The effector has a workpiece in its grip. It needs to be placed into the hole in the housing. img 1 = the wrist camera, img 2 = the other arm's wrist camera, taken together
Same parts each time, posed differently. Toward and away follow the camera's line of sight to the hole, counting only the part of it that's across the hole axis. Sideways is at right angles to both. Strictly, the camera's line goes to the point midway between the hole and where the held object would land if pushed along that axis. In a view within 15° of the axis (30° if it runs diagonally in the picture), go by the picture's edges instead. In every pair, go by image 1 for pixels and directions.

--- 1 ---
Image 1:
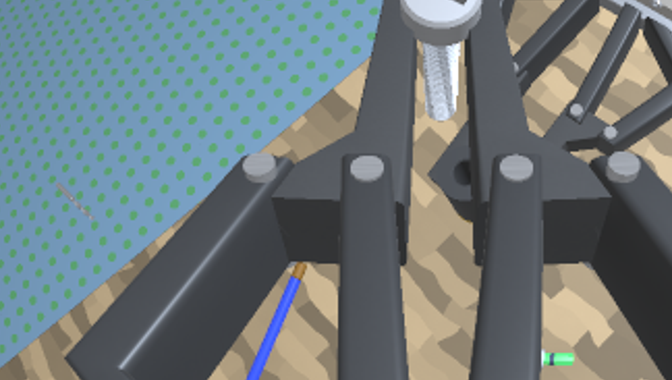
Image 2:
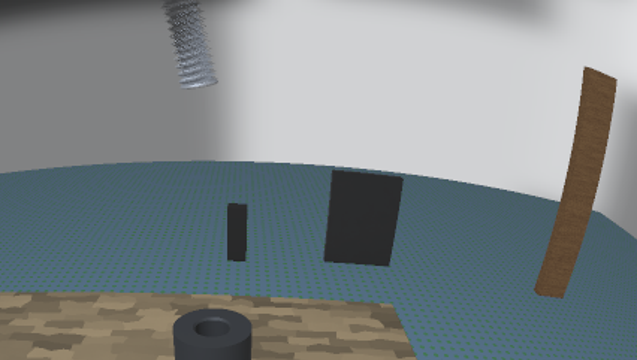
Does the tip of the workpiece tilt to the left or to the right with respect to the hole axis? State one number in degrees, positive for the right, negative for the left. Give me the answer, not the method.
-9
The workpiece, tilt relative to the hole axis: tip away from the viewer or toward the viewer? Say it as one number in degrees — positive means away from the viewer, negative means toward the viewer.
4
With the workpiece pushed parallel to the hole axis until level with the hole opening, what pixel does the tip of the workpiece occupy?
(469, 171)

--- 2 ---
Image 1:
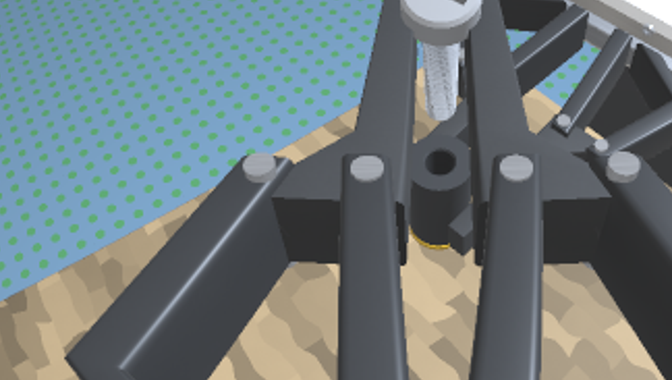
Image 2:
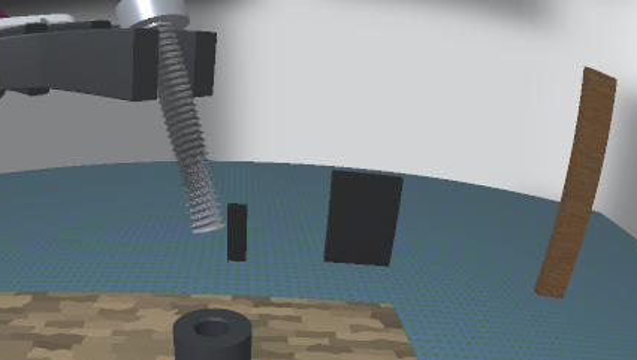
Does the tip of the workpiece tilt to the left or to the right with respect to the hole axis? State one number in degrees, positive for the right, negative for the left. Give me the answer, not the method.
0
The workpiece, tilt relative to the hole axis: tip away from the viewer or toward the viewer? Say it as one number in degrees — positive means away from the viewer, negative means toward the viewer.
17
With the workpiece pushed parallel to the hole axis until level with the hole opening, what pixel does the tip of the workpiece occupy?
(440, 161)
